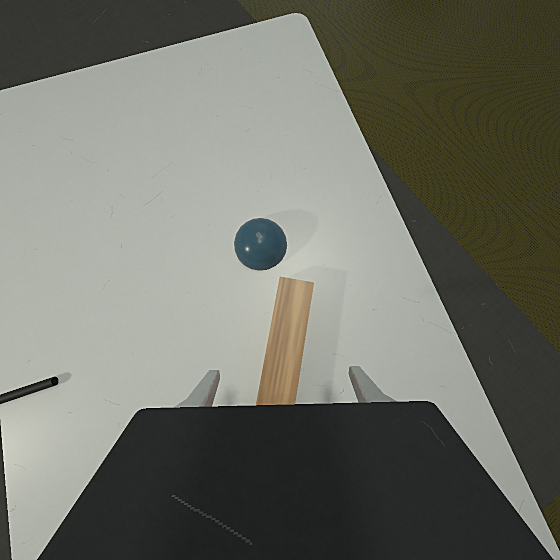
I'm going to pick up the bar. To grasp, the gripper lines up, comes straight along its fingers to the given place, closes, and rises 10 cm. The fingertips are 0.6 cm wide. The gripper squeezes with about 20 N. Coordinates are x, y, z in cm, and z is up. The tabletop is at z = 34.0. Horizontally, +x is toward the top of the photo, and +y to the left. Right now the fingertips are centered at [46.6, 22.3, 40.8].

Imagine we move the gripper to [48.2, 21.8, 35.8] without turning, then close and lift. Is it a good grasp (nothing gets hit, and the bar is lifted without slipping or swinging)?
No
